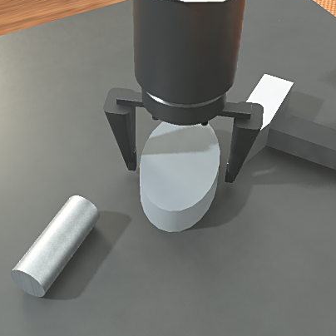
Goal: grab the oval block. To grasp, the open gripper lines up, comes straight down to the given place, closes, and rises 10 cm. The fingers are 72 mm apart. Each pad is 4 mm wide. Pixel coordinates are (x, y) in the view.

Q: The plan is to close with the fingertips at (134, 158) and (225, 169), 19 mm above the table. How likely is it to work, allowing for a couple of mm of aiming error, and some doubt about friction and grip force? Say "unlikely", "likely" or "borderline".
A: likely
